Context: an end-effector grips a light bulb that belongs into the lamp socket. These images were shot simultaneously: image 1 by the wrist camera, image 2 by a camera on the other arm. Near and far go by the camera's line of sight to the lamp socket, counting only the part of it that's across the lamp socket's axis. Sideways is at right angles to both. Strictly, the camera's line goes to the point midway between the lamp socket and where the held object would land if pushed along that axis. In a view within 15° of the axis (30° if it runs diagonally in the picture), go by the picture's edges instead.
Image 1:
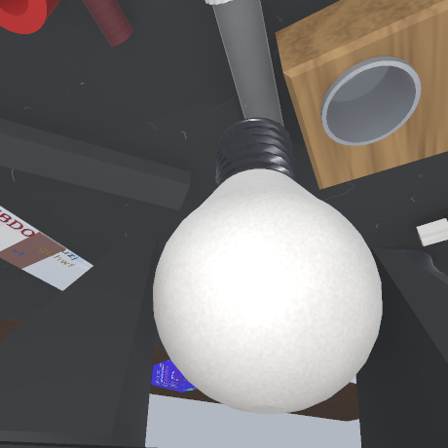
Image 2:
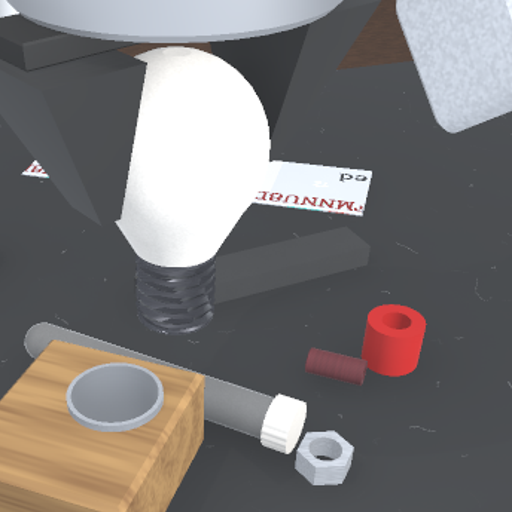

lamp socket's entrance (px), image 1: [369, 107]
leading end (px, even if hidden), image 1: [253, 148]
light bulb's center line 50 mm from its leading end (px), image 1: [260, 269]
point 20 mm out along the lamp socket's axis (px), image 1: [386, 147]
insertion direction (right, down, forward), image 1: [0.03, -0.81, 0.58]
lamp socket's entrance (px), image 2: [114, 392]
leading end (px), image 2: [175, 314]
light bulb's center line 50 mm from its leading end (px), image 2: [176, 173]
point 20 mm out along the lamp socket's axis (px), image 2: [110, 340]
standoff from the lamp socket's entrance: 5.3 mm
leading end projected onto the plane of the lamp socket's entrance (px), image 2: [175, 327]
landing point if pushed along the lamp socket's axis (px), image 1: [253, 139]

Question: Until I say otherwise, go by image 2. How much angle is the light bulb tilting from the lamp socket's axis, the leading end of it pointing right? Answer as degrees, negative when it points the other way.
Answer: -1

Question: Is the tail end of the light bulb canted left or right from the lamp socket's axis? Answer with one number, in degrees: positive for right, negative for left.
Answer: 1

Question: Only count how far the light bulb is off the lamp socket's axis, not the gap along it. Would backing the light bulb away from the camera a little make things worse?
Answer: Yes

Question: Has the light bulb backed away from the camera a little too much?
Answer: Yes

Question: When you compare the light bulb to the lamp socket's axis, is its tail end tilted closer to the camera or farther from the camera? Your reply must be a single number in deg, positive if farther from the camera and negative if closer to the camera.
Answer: 0

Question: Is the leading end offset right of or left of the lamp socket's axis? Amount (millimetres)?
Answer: right, 20.4 mm

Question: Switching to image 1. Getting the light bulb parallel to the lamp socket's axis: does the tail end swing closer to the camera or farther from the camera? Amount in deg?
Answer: farther, 1°

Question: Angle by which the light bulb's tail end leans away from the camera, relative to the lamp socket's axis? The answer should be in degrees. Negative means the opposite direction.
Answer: -1
